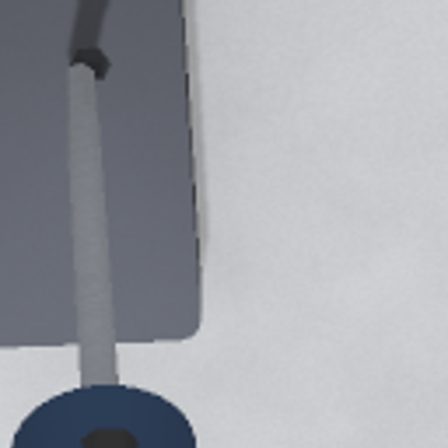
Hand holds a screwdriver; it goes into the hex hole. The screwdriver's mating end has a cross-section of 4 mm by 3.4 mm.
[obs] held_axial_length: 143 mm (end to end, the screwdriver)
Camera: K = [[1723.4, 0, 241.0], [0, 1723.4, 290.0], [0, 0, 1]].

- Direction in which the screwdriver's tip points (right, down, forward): [-0.11, -0.64, 0.76]
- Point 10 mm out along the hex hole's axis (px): (85, 103)
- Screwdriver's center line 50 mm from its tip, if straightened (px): (51, 307)
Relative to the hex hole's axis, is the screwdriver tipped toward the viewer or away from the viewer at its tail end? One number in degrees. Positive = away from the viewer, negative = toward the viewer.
2
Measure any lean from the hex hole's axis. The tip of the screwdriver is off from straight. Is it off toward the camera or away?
toward
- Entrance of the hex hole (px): (90, 64)
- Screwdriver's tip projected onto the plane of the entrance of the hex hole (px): (80, 67)
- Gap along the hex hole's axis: 2.0 mm
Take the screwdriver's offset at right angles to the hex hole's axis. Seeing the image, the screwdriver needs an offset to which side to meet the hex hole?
The right
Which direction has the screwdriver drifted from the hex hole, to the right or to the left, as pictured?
It has drifted to the left.
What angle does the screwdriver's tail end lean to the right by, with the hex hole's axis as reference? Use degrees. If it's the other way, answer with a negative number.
6
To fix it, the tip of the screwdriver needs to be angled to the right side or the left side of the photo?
It needs to be angled to the right side.
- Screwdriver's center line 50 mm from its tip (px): (95, 326)
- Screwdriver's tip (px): (79, 74)
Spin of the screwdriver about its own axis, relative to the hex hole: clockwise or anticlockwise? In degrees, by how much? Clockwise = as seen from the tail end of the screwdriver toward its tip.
Hard to tell from this view: somewhere between 3° clockwise and 28° anticlockwise. I'd look again from closer, or from another side.
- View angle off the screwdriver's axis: 32°
